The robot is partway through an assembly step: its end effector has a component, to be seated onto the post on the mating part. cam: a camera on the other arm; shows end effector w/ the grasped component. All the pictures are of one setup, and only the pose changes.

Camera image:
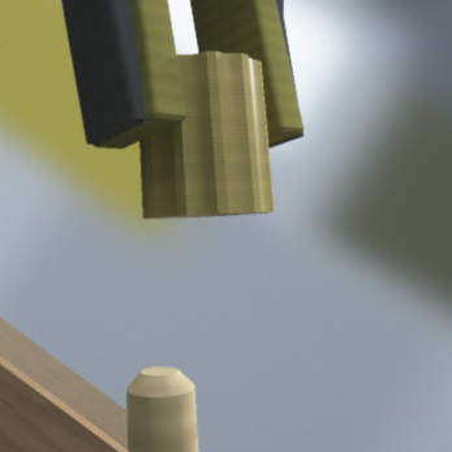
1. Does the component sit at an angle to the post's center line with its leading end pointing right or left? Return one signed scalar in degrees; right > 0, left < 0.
0
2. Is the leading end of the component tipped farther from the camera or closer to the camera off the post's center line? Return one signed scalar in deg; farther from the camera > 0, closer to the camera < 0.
0
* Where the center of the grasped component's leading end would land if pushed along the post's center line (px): (218, 368)
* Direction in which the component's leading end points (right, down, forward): [0.05, 0.98, -0.22]

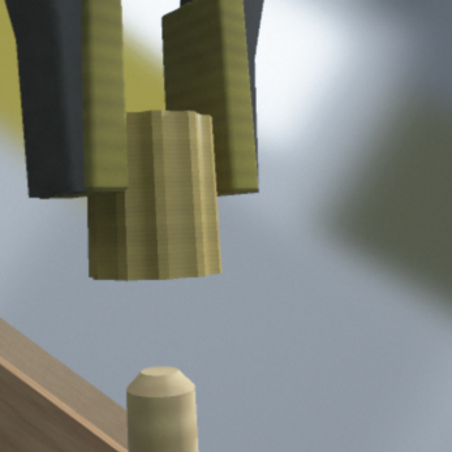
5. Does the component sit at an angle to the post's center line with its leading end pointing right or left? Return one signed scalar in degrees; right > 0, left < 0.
0
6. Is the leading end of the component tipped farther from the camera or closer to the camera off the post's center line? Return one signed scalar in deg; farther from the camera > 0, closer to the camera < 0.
0
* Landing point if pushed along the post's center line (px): (159, 370)
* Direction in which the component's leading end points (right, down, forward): [0.04, 0.98, -0.21]

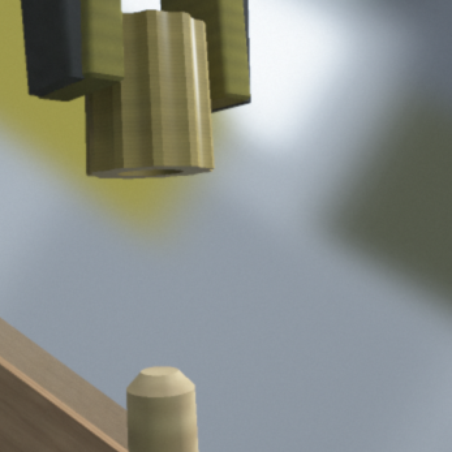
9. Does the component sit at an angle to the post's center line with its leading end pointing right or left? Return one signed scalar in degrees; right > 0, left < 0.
0
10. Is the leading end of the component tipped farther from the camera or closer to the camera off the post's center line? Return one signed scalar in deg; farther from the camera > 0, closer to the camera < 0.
0
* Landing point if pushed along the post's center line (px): (159, 370)
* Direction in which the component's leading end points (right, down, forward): [0.04, 0.98, -0.21]

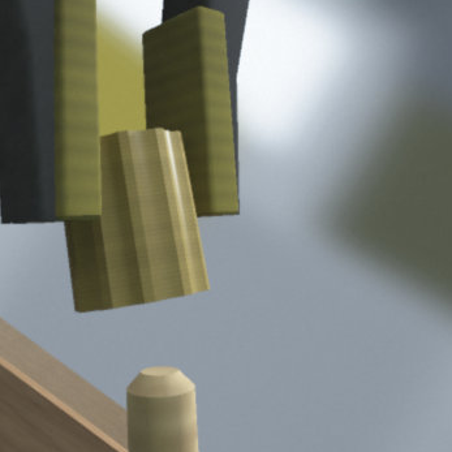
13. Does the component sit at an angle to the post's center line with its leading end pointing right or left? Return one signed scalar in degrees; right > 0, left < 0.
7
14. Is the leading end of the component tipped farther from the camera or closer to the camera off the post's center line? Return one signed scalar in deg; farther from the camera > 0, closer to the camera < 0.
-4
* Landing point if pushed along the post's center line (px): (146, 374)
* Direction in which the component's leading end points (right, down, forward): [0.16, 0.95, -0.27]

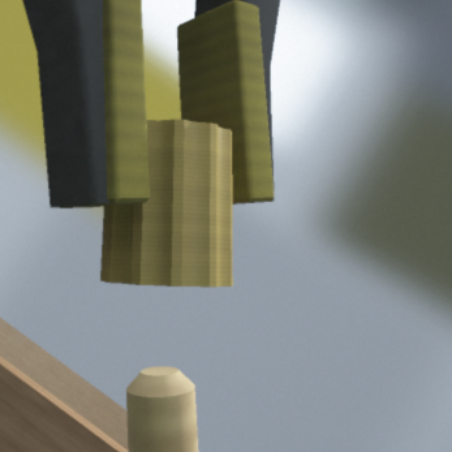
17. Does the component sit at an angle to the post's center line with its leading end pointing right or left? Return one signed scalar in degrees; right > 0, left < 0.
-4
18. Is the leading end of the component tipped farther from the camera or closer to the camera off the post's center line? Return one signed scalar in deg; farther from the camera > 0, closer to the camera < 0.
-3
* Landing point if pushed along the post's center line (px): (170, 368)
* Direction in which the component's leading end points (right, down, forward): [-0.03, 0.97, -0.26]

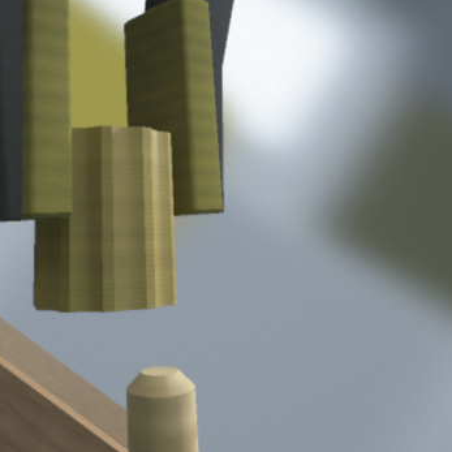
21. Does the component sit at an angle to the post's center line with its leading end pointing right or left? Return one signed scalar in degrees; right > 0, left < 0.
-1
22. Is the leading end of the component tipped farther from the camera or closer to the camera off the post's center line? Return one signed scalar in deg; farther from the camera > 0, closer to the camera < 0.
-1
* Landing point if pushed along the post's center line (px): (108, 384)
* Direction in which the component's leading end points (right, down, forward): [0.03, 0.97, -0.24]
